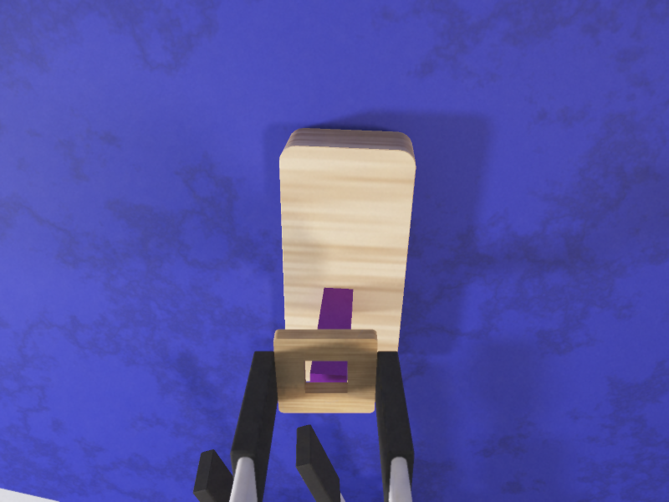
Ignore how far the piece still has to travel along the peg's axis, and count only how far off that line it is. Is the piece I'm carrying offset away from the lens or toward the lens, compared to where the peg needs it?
It's offset toward the lens.
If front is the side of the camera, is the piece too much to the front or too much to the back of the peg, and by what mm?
Too much to the front, 17.1 mm.
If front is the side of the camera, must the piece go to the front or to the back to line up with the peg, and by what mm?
To the back, 17.1 mm.
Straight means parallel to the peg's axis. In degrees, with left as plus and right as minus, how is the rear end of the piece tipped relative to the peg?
-4°
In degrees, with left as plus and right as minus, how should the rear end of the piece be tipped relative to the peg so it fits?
+4°
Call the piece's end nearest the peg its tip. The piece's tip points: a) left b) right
a
